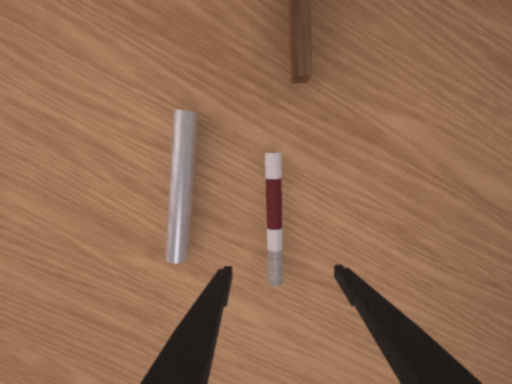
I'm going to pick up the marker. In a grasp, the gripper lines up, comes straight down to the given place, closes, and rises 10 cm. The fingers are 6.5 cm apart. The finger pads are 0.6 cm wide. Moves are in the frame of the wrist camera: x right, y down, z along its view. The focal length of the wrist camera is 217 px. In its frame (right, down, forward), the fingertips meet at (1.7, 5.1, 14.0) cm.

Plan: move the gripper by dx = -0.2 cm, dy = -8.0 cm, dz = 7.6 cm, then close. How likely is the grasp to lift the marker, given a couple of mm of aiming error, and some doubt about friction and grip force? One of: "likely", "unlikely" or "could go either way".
likely

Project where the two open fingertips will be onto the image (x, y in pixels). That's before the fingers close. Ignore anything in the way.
(238, 163) and (304, 162)
